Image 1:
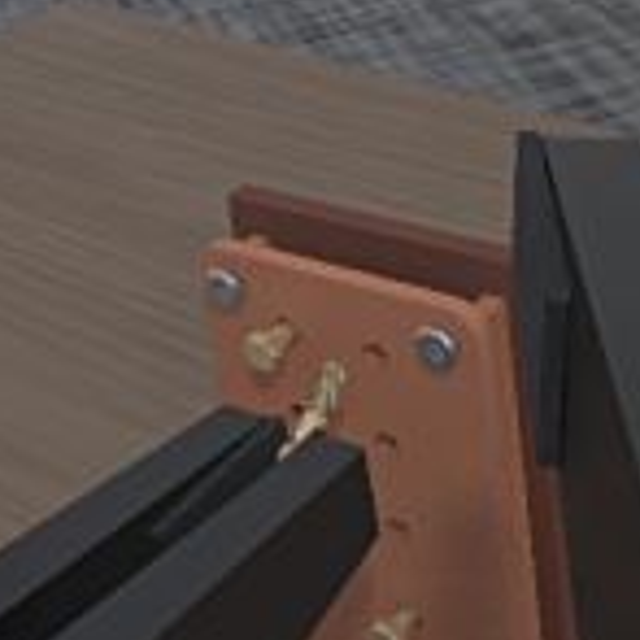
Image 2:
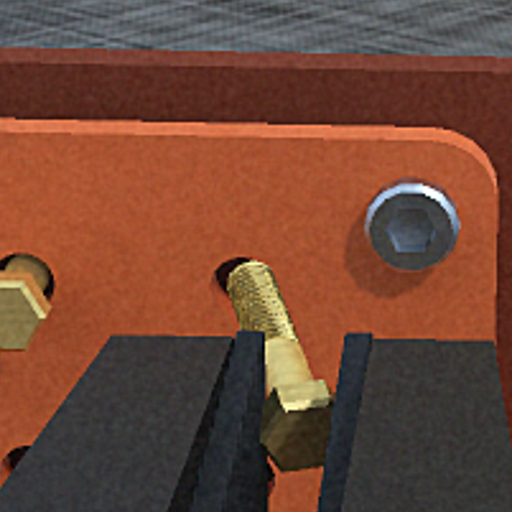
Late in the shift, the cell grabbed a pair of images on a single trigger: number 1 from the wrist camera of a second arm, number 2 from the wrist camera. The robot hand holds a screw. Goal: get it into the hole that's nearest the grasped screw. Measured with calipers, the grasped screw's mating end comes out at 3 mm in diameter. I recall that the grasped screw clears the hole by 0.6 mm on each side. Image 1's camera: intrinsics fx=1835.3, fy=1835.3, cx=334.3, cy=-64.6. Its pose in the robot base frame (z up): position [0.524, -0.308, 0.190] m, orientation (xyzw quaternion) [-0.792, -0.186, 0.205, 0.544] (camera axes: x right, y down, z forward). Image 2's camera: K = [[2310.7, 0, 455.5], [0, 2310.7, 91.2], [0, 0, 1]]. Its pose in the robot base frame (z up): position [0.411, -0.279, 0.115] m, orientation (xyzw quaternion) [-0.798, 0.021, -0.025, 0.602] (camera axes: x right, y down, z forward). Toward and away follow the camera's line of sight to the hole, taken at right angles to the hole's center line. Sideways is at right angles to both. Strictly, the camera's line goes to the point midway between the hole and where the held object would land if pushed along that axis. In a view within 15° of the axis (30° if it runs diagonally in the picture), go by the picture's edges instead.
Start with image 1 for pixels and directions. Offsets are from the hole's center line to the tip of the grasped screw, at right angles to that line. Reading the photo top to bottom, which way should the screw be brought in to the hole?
Toward the bottom

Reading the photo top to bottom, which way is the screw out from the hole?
Toward the top

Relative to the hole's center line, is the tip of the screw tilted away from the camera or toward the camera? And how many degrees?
4° away

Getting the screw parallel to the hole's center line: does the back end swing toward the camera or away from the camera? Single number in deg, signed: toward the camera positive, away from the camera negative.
-4

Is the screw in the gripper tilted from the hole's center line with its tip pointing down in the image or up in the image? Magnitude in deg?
21° up

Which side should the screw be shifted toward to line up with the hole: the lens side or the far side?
the far side

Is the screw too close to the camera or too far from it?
Too close

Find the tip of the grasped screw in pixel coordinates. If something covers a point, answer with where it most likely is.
(333, 371)

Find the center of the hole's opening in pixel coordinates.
(374, 357)

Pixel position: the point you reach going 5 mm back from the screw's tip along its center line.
(321, 401)

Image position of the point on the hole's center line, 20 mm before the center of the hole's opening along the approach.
(280, 439)

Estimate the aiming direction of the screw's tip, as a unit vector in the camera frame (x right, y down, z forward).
[0.29, -0.54, 0.79]

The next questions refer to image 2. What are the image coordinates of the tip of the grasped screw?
(250, 281)

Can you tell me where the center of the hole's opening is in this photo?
(242, 287)

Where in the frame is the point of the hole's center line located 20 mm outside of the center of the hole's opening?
(203, 412)

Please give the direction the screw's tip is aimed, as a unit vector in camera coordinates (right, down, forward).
[-0.27, -0.47, 0.84]

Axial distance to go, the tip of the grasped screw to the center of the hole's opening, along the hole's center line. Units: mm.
10.3 mm

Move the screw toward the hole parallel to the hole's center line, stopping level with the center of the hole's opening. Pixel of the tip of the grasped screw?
(267, 224)

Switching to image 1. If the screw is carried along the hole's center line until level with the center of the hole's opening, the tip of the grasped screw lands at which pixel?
(381, 330)

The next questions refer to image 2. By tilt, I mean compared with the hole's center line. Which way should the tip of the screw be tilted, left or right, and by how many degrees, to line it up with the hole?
Right, 20 degrees

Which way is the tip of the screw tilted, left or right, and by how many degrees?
Left, 20 degrees
